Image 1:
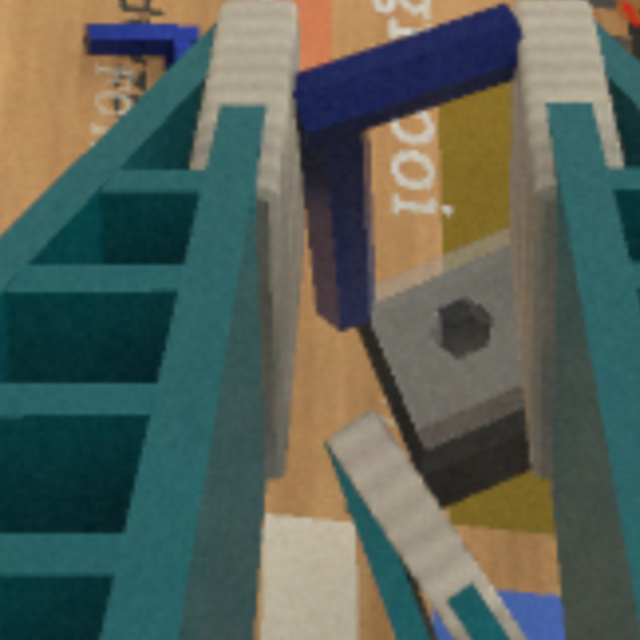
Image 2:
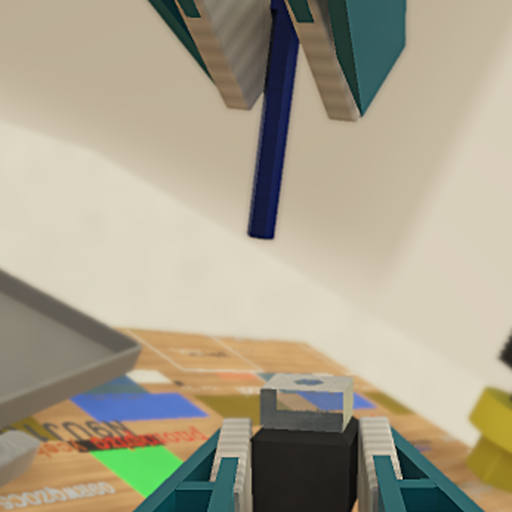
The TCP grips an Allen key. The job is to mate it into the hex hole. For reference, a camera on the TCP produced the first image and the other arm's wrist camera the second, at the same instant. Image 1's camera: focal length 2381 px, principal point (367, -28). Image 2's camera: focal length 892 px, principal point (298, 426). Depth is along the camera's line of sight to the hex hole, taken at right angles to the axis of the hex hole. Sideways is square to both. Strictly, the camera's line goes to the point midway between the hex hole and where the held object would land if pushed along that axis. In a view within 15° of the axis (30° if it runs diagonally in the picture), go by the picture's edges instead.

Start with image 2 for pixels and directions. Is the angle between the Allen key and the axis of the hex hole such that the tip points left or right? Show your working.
Tip at (260, 238)
30 mm back along its center line: (284, 45)
If it were straight, that would be at (260, 44)
The difference has a component of 24.5 px right
At about 6.38 px/mm, that's 24.5 / 6.38 = 3.8 mm
Its back end leans asin(3.8 / 30) = 7° that way, so its tip points left
Answer: left
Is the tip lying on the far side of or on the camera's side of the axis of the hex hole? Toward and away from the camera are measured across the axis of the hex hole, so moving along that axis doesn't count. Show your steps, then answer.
Image 2: tip at (260, 238), hex hole at (308, 382)
Image 1: tip at (346, 303), hex hole at (462, 327)
Let g be the gap along the axis, d the offset away from image 2's camera, and s the offset to the right in image 2
s ≈ -8.4 mm
In image 2 it looks 23.6 mm out along the axis: 0.98 g + 0.21 d + 0.01 s = 23.6
In image 1 it looks 4.5 mm out along the axis: 0.31 g + 0.91 d + 0.27 s = 4.5
Solving: g = 24.4 mm, d = -0.9 mm
Answer: camera's side
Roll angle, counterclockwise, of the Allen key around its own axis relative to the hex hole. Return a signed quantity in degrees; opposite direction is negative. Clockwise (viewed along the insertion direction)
-2
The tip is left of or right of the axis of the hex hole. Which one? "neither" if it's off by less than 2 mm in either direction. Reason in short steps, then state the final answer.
Tip at (260, 238), hex hole at (308, 382)
Gap along the axis ≈ 24.4 mm
Pushed straight in, it lands at (260, 382)
Its miss has a component of 48.3 px left
Scale that way ≈ 5.77 px/mm
Offset = 48.3 / 5.77 = 8.4 mm
Answer: left
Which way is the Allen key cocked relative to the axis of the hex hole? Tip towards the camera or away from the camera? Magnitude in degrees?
1° away
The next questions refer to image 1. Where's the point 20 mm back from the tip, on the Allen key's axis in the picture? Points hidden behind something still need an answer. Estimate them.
(338, 200)
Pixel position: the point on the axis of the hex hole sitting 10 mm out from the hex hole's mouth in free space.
(450, 291)
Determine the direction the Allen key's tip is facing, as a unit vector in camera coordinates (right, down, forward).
[0.02, 0.48, 0.88]
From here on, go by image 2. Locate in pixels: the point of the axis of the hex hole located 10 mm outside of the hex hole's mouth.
(309, 324)
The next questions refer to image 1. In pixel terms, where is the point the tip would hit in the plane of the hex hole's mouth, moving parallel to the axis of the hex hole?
(386, 389)
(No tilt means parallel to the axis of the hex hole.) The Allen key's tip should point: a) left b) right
b
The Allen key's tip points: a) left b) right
a
